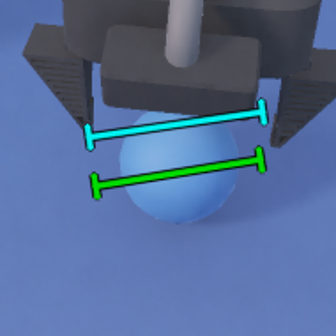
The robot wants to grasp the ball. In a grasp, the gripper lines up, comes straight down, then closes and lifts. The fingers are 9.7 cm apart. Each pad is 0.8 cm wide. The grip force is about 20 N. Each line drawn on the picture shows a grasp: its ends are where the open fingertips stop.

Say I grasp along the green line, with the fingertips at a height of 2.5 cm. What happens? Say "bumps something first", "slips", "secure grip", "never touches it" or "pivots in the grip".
secure grip
